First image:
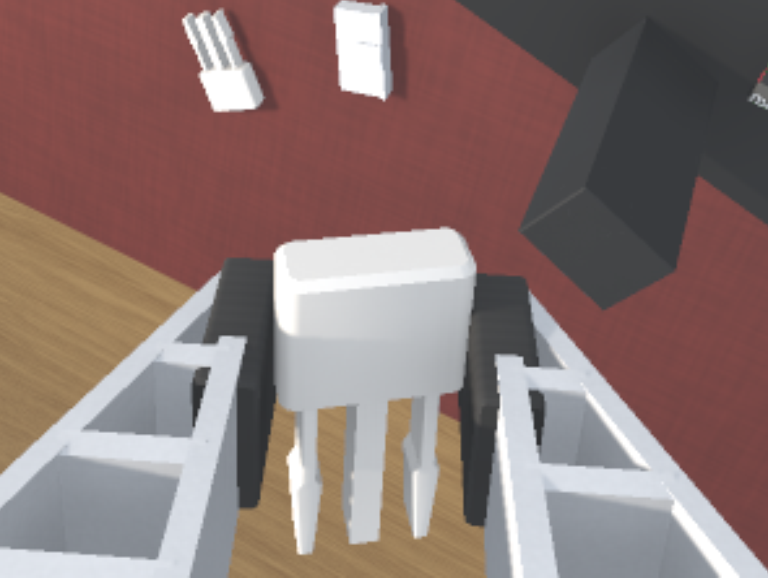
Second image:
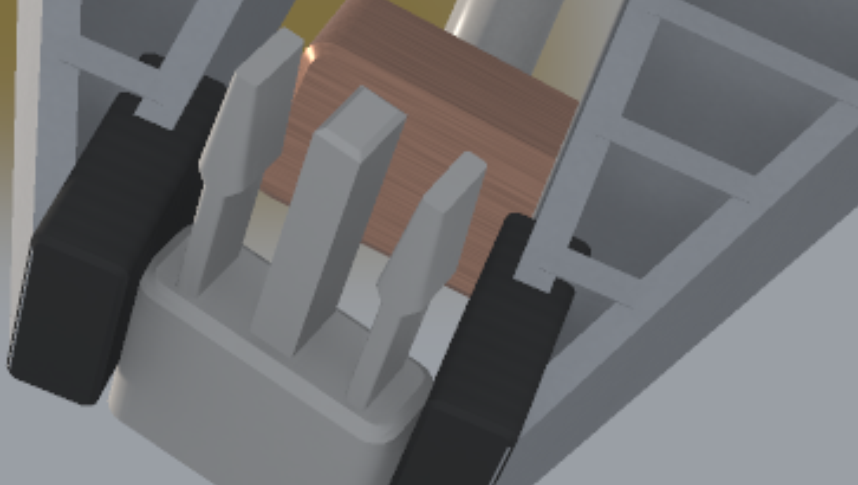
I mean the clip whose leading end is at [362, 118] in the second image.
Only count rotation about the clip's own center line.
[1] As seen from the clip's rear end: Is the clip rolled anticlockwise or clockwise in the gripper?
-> Anticlockwise
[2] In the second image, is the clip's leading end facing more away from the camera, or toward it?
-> Toward
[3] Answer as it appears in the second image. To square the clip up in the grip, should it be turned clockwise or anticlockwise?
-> Anticlockwise
